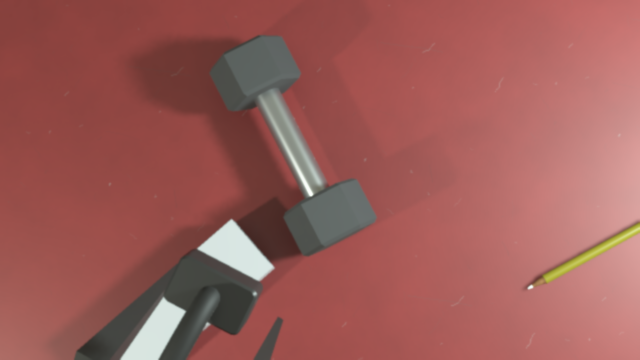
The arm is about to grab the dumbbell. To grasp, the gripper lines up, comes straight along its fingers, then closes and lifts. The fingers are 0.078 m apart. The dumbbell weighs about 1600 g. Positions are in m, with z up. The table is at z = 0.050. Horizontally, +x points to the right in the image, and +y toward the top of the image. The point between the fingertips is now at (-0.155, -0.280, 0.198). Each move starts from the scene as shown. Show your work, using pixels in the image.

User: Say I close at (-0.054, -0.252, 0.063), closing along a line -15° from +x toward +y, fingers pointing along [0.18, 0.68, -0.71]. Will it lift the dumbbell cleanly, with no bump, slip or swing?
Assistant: Open fingertips: (317, 248) and (403, 271)
Their height above the table: 0.013 m
Way in: a finger hits the dumbbell at (310, 254).
Answer: No.

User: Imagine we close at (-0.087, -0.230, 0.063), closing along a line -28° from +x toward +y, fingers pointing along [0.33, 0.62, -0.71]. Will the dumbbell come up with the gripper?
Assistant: Open fingertips: (283, 215) and (361, 256)
Their height above the table: 0.013 m
Way in: clear.
The fingers overlap it by 0.032 m from their tips.
They meet a corner or a slope.
That's too steep for friction to hold.
Answer: No.

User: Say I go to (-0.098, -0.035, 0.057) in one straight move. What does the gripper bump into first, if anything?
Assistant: Path of the gripper's tip: (229, 293) to (310, 22)
Height above the table: 0.148 m to 0.007 m
After 0.176 m, a finger hits the dumbbell at (242, 91).
Answer: The dumbbell
